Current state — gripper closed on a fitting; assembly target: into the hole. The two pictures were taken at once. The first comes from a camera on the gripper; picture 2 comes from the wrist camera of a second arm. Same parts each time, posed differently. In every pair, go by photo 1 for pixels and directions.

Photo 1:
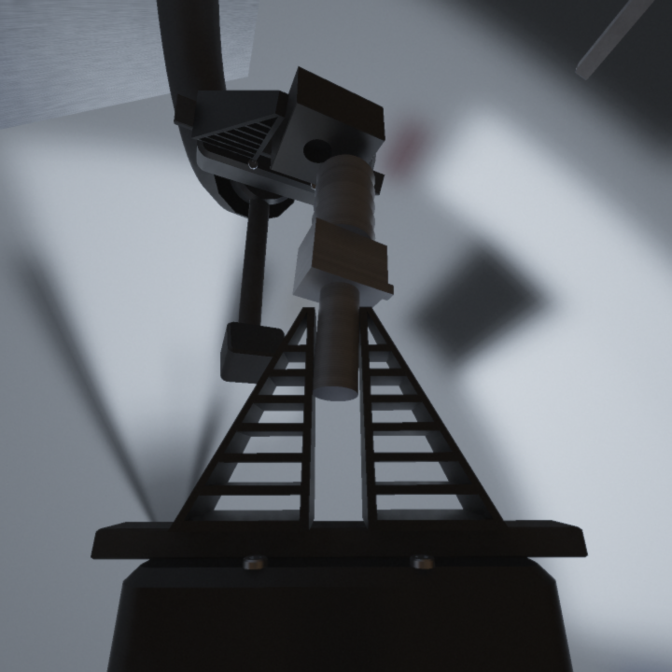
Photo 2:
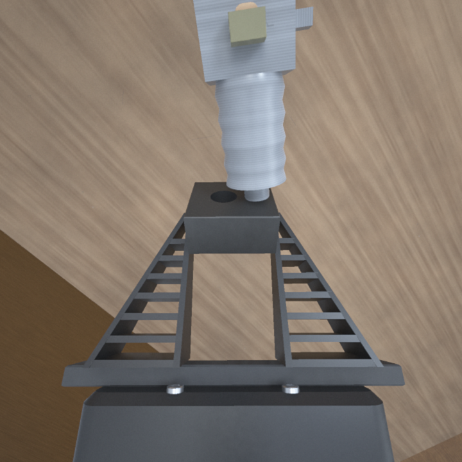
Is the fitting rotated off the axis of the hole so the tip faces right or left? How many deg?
3.0° right

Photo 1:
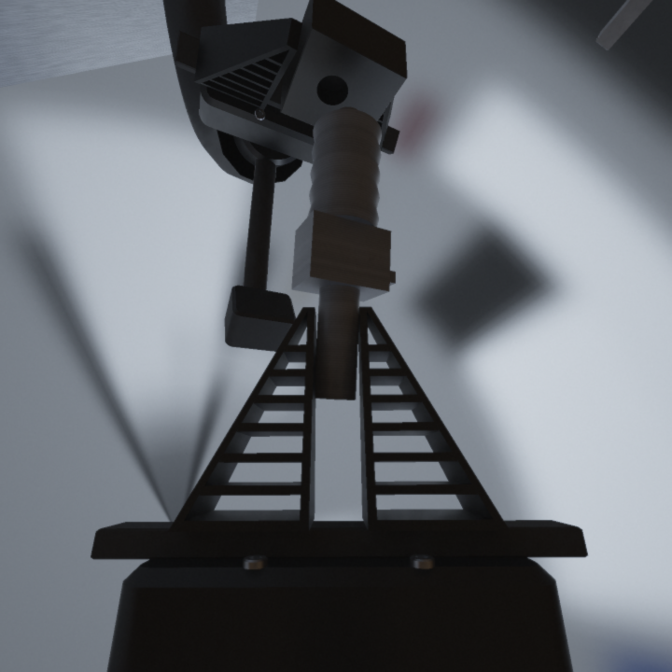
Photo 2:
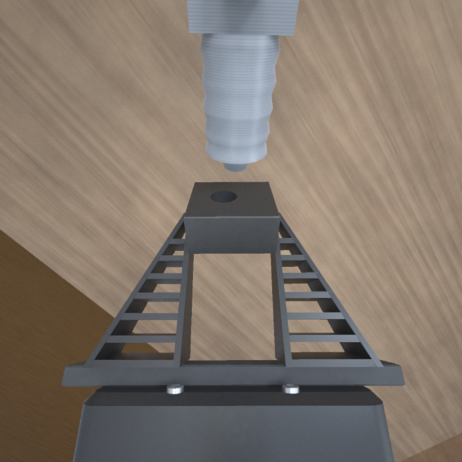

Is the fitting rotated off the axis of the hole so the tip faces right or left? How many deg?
1.9° right

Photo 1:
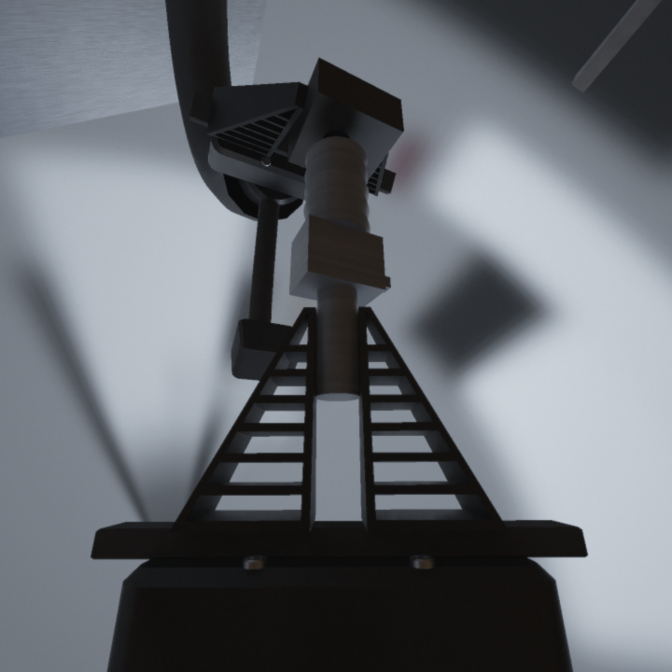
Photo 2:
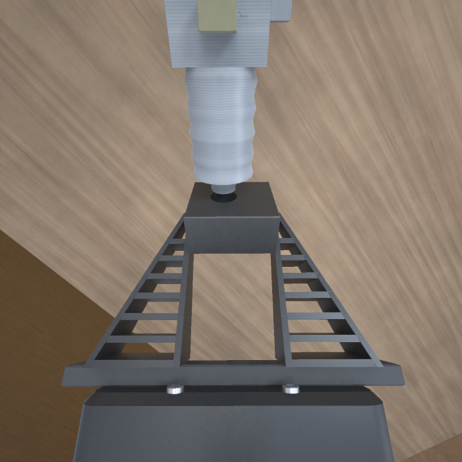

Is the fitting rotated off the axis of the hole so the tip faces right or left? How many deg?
0.0°

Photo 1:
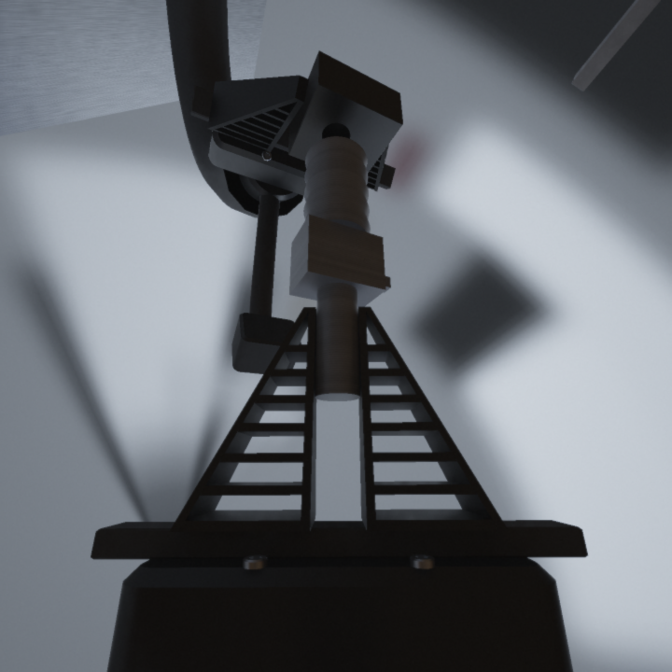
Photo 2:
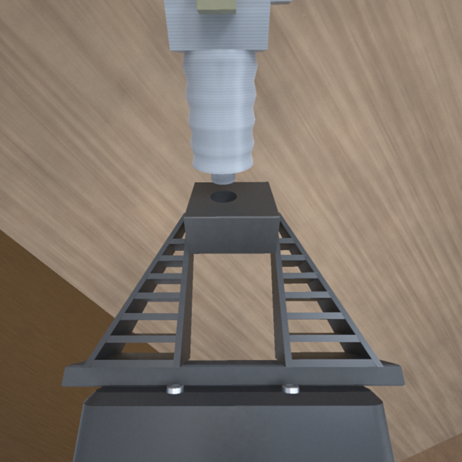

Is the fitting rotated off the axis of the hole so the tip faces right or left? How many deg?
0.0°
